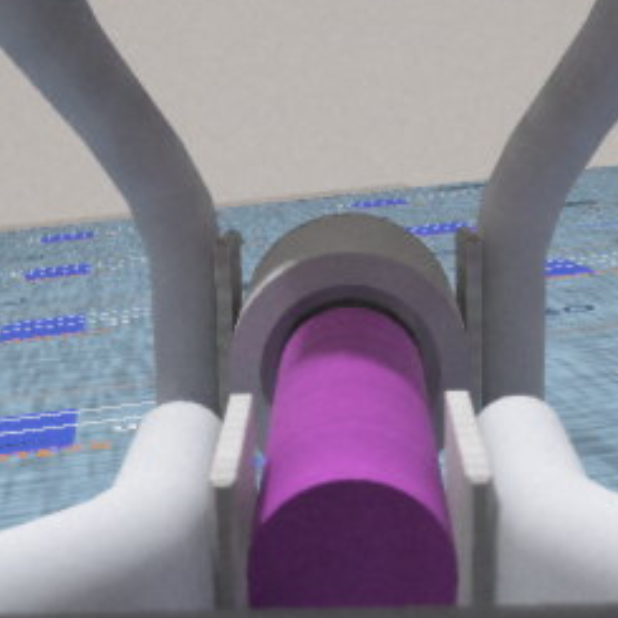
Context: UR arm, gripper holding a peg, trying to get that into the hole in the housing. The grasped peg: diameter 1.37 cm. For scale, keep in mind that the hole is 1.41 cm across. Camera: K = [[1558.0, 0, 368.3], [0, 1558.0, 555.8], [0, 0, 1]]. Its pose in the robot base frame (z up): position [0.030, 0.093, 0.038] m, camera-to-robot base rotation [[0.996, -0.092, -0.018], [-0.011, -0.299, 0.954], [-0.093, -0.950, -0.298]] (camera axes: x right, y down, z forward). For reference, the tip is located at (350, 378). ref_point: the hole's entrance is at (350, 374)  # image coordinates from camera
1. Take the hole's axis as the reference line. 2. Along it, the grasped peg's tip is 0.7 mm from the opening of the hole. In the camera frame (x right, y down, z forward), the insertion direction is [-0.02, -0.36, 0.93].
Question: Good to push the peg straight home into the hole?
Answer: Yes. It's lined up and straight, so push it straight in.
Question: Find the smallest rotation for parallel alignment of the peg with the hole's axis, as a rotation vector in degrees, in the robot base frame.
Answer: [0, 0, 0]
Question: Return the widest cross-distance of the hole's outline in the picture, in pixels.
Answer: 148 px
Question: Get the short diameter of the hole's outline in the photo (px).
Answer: 143 px
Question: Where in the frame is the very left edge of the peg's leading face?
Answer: (278, 378)
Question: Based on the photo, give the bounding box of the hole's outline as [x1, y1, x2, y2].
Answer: [276, 301, 423, 445]
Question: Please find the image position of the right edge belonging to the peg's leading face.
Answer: (422, 378)
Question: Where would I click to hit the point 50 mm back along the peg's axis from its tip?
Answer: (352, 573)
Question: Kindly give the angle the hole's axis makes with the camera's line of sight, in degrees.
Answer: 14°
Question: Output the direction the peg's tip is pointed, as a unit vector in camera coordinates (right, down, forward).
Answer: [-0.01, -0.36, 0.93]
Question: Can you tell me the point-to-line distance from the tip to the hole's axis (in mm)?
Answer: 0 mm
